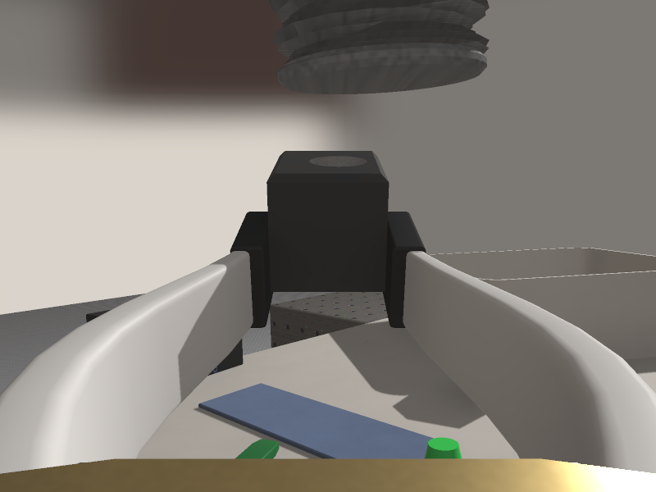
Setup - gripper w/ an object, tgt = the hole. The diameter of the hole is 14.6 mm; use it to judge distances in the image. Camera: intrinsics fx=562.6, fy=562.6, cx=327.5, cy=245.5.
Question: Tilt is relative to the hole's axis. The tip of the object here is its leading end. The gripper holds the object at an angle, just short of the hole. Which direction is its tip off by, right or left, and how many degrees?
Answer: Right, 3.5 degrees
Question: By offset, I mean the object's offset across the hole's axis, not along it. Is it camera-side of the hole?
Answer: Yes.
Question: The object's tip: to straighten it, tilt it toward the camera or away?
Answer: Away, by 10.5°.
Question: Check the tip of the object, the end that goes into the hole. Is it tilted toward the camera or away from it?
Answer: Toward the camera
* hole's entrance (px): (338, 161)
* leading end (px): (380, 81)
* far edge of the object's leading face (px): (376, 93)
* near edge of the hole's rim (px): (337, 166)
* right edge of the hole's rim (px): (366, 161)
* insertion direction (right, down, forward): [0.00, 0.95, 0.33]
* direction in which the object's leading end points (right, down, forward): [0.05, 0.99, 0.15]
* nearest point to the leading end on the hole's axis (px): (338, 59)
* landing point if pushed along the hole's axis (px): (371, 400)
